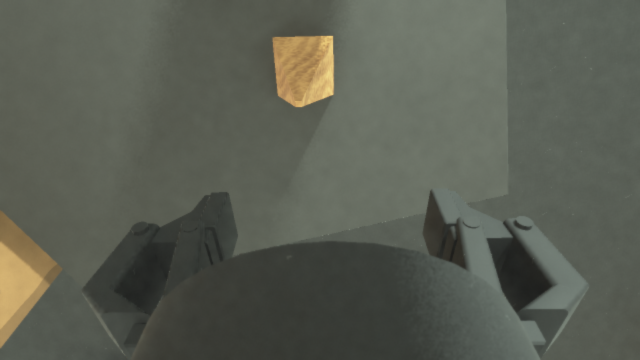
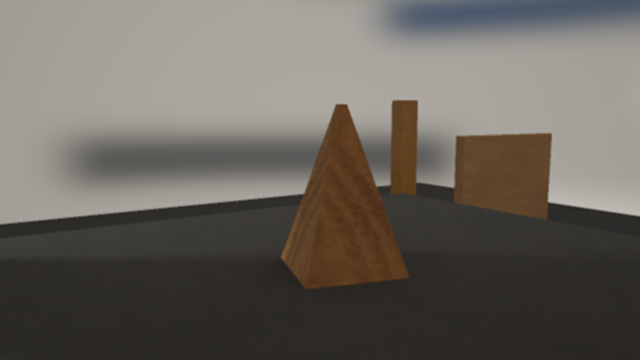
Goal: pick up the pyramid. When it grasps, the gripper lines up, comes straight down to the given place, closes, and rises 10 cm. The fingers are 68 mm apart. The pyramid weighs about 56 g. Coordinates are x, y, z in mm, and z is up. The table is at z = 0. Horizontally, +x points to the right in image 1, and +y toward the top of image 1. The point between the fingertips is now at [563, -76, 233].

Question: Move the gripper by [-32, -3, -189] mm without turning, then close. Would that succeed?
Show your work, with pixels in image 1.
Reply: Open fingertips: [244, 64] and [328, 62]
Their height above the table: 44 mm
Way in: clear.
The fingers overlap it by 24 mm from their tips.
Width at the pads: 28 mm
Once gripped, the pads press on it about 15° from head-on.
Weight: about 56 g
Center of mass: [302, 75], 11 mm horizontally from the middle of where it's gripped
The pads can hold that.
Answer: Yes
